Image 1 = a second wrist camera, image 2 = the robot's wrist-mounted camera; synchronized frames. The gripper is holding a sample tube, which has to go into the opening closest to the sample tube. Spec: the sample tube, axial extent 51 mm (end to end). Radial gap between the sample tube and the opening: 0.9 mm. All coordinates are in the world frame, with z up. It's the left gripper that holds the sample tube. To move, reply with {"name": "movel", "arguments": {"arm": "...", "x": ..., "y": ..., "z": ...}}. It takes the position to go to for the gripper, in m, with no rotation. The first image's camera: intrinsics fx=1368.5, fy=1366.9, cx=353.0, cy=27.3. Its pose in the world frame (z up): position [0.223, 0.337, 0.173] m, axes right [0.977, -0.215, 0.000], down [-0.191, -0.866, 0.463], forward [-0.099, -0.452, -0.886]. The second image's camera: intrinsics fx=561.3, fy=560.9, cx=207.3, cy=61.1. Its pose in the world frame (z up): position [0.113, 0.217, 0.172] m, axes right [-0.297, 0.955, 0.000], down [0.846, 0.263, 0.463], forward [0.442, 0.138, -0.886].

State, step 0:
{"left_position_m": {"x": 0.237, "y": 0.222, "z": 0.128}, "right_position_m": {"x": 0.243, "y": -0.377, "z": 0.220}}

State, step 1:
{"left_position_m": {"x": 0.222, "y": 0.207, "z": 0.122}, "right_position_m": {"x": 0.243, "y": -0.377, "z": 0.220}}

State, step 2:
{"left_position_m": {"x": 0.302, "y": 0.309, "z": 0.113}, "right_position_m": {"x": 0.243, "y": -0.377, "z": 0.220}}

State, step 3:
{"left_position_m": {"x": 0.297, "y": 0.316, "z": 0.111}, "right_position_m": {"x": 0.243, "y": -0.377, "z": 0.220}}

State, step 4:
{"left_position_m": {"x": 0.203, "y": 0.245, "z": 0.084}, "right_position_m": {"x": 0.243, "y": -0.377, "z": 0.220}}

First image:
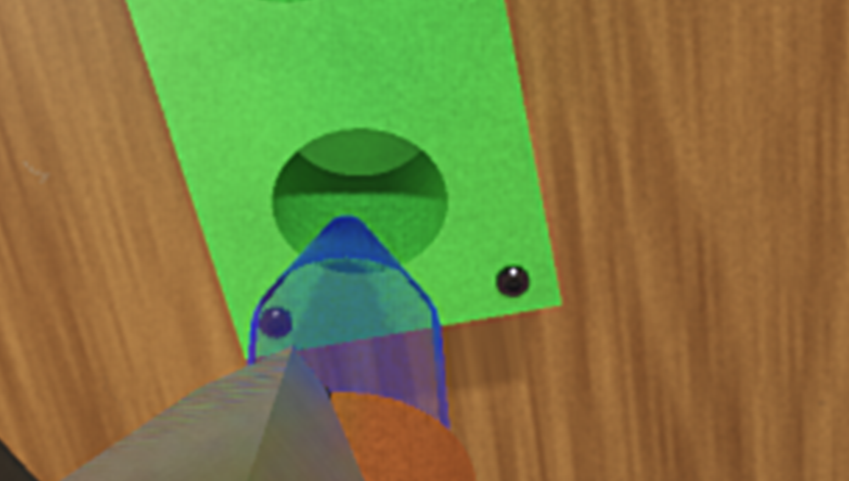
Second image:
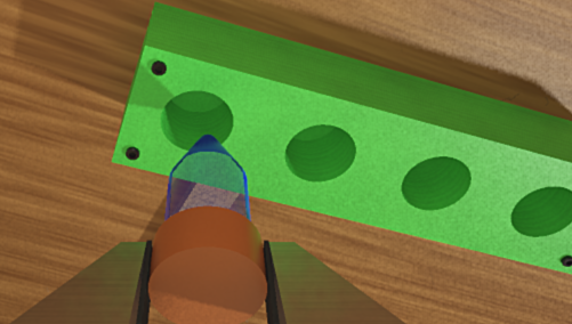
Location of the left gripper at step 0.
{"x": 0.237, "y": 0.222, "z": 0.128}
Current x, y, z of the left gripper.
{"x": 0.203, "y": 0.245, "z": 0.084}
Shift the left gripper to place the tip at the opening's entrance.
{"name": "movel", "arguments": {"arm": "left", "x": 0.204, "y": 0.242, "z": 0.074}}
